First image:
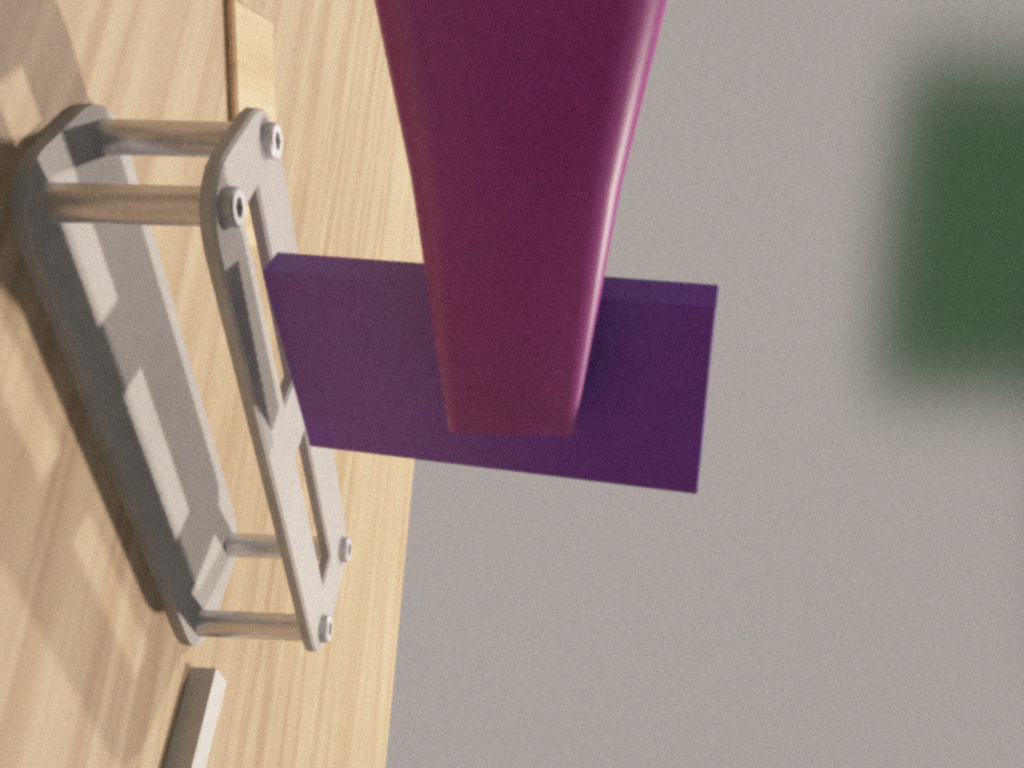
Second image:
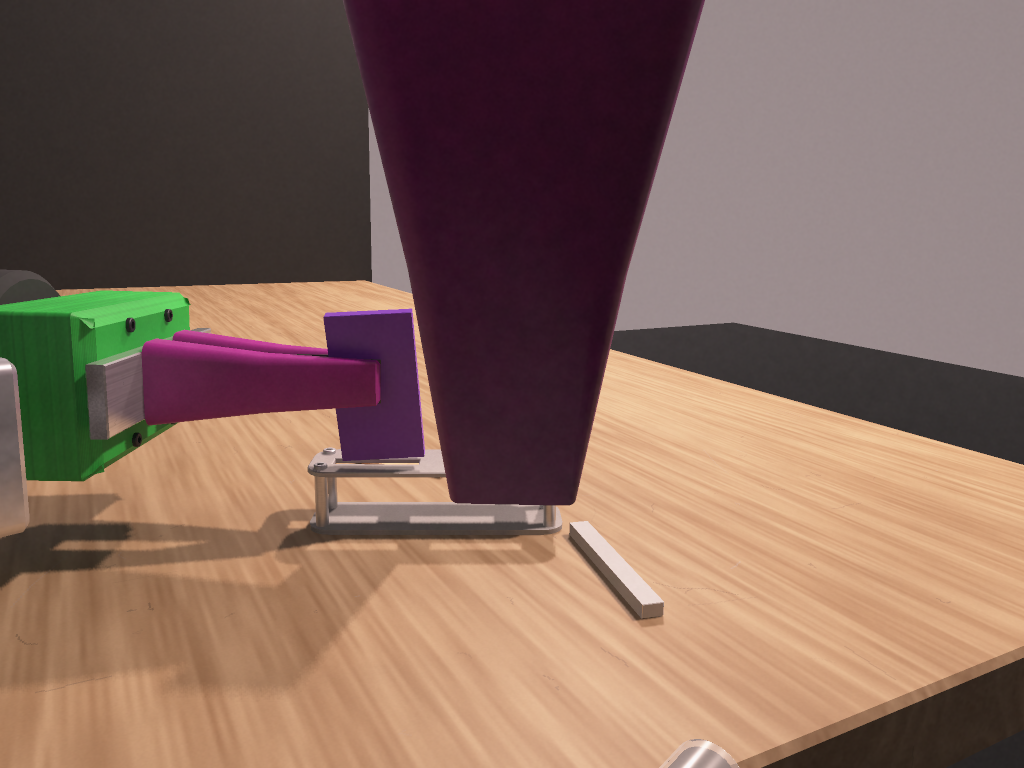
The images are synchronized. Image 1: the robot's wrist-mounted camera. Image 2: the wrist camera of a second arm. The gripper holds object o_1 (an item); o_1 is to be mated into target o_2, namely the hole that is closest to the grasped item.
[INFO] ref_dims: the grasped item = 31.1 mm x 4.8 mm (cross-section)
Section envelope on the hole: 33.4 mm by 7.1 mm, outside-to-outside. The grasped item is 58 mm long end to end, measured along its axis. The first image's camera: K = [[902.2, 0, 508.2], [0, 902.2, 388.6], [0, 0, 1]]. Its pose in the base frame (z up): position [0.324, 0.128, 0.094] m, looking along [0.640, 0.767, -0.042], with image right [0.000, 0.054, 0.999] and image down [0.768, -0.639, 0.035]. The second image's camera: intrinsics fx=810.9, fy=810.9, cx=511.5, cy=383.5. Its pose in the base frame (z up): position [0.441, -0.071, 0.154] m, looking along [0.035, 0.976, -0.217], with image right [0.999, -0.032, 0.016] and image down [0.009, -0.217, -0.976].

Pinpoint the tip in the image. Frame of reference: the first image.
x=293, y=355
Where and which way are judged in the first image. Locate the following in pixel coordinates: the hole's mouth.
x=272, y=302
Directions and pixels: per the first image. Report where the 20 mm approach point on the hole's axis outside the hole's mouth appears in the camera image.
x=408, y=307
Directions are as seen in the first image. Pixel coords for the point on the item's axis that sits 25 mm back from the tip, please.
x=462, y=372
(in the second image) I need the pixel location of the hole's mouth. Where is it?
x=376, y=461
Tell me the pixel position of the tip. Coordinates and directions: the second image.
x=384, y=456
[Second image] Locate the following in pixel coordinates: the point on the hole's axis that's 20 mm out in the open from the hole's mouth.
x=375, y=411
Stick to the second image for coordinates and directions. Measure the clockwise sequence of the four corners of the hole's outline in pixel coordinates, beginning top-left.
x=335, y=458, x=419, y=458, x=418, y=464, x=332, y=463
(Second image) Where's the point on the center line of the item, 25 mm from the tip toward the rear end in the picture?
x=377, y=396
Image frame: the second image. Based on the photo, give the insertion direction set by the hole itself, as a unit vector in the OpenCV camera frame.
[-0.02, 0.98, 0.22]
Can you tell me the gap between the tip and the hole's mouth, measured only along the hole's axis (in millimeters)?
4
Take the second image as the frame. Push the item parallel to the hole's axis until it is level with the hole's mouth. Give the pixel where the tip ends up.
x=384, y=466
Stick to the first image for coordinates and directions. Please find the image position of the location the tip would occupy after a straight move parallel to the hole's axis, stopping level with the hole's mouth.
x=264, y=354
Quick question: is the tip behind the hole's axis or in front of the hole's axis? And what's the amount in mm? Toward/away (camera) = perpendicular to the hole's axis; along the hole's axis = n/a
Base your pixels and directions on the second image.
8 mm in front
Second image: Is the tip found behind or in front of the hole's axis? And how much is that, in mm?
8 mm in front
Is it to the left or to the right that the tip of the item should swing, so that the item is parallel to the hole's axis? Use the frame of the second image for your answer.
Left
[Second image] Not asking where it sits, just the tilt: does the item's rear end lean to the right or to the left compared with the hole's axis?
Left
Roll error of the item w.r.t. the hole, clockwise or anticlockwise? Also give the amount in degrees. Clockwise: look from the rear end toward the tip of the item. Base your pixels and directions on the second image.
0°
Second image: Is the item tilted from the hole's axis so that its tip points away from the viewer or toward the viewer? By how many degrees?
10° away
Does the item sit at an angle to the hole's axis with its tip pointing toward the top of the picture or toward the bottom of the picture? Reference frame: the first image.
Up
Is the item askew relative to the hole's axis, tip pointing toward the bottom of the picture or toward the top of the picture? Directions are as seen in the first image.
Up
